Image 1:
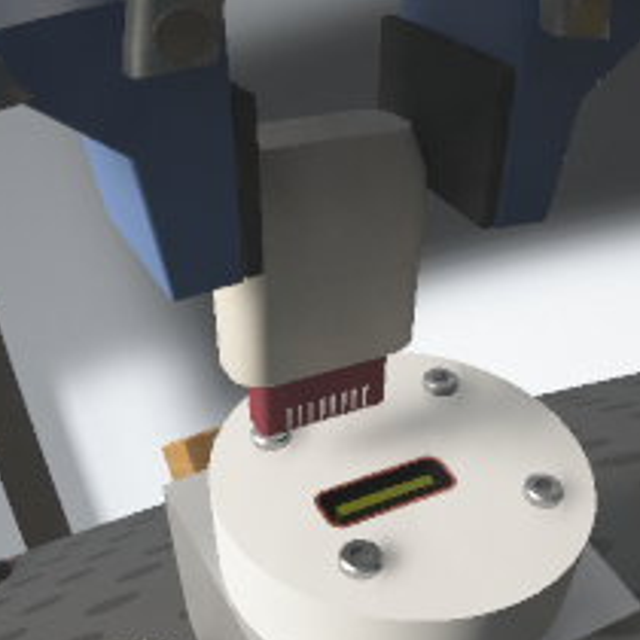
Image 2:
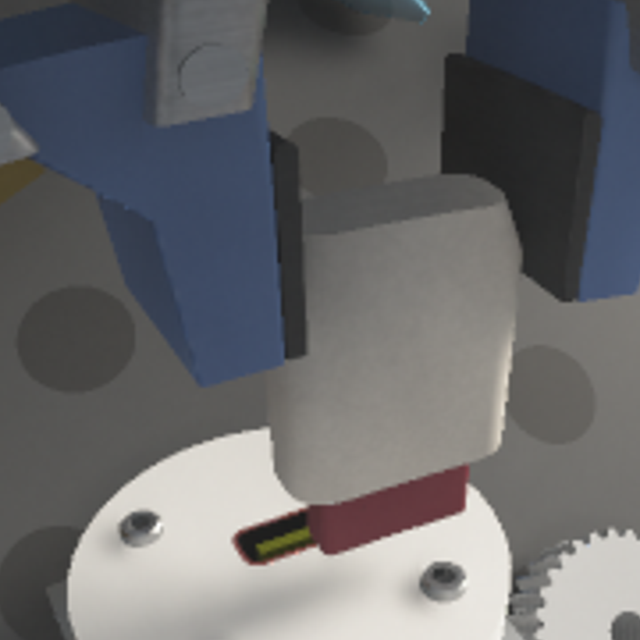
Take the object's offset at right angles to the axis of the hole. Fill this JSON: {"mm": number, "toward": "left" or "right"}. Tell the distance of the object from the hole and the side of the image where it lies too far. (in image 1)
{"mm": 9.8, "toward": "left"}
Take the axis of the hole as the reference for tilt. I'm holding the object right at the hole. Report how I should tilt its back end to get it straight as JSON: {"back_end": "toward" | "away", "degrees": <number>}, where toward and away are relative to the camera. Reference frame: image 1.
{"back_end": "toward", "degrees": 2}
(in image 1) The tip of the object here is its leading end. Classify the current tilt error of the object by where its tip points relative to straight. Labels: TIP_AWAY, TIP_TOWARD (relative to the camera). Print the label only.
TIP_TOWARD
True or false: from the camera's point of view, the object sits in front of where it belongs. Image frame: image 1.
False
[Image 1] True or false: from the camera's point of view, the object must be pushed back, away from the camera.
False
